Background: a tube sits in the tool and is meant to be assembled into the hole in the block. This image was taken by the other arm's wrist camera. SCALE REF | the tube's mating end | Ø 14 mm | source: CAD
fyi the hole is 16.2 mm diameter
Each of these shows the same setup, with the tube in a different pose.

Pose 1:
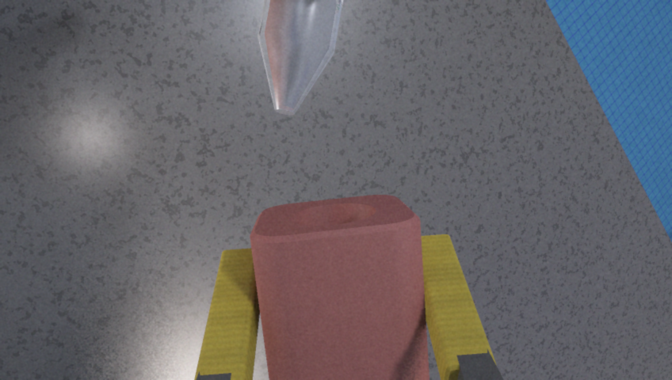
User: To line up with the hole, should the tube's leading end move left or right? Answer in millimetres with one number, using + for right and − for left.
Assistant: 7
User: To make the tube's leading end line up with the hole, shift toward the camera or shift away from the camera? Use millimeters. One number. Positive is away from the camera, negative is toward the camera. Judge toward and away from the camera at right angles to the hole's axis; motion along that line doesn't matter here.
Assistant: 0
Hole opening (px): [333, 213]
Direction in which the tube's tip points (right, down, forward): [-0.16, 0.98, -0.08]

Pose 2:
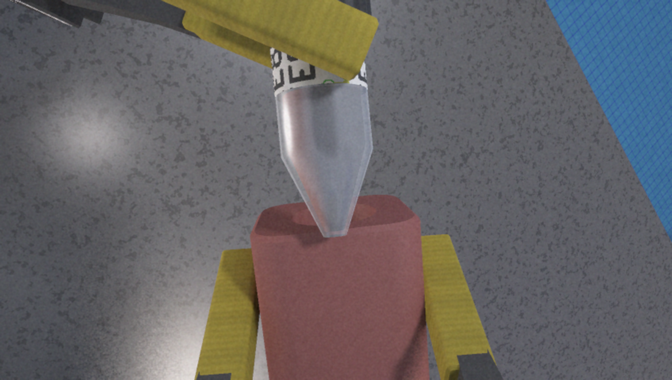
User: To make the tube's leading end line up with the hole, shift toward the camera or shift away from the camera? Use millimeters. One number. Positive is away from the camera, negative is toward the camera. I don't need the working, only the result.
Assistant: 16
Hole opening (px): [333, 213]
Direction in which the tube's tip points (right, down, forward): [0.10, 1.00, 0.00]

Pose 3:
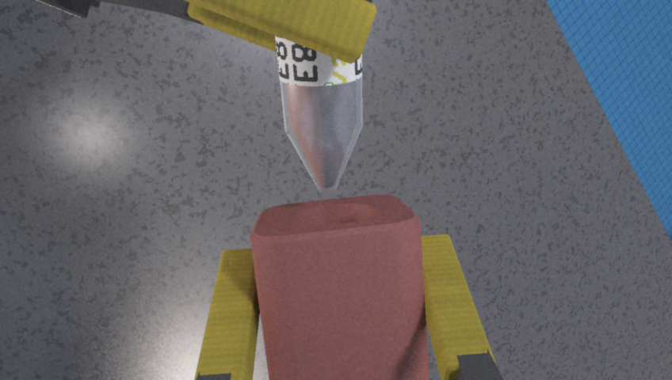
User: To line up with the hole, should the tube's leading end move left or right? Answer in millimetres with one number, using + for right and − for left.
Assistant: 1
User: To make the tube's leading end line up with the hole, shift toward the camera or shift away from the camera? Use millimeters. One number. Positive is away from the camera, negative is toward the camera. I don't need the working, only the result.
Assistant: -3
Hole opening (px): [333, 213]
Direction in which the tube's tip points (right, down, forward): [0.03, 0.89, 0.46]

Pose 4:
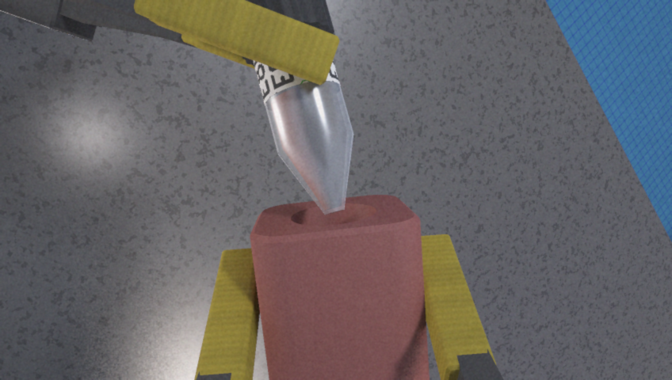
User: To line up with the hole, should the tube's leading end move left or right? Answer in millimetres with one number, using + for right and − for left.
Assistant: 0
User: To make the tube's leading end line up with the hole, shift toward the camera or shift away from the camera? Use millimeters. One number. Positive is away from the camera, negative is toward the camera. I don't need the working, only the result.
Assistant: 5
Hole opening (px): [333, 213]
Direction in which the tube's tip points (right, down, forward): [0.27, 0.96, -0.09]

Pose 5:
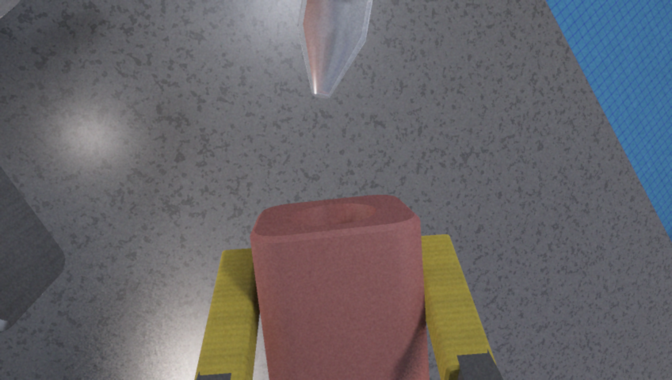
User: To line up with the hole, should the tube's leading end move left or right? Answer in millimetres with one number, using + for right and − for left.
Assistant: 0
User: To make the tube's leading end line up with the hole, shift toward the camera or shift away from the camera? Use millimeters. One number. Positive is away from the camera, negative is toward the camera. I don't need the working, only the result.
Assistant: -9
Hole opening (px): [333, 213]
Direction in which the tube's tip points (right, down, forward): [-0.17, 0.99, 0.00]

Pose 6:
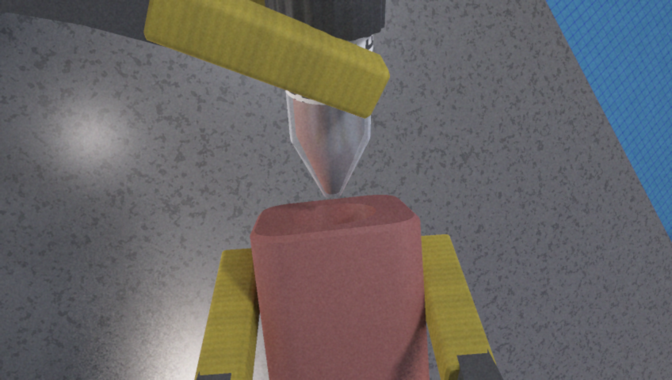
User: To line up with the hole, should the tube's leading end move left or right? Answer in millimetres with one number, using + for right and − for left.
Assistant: 0
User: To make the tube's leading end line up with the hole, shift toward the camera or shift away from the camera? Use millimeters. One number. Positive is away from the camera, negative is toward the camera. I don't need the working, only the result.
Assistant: -2
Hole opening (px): [333, 213]
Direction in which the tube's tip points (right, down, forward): [0.01, 0.81, 0.58]

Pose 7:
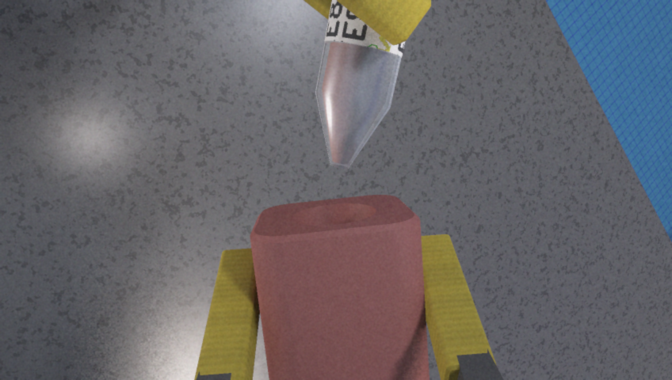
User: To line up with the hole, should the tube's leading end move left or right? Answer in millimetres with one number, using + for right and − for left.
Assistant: -2
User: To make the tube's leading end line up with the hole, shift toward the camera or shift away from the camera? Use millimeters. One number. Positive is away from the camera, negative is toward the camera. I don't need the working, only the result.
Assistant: -2
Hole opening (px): [333, 213]
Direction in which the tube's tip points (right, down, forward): [-0.20, 0.96, 0.21]

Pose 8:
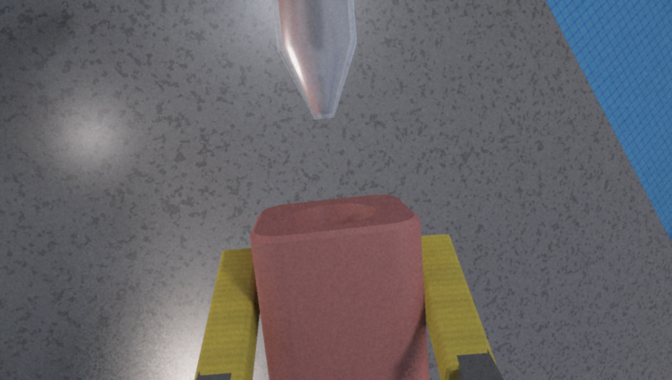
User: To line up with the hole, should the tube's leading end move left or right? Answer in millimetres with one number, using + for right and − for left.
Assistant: 0
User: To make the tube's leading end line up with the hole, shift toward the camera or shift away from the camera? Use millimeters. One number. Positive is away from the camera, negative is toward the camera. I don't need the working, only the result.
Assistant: 0
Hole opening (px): [333, 213]
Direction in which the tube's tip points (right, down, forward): [0.09, 0.98, 0.19]
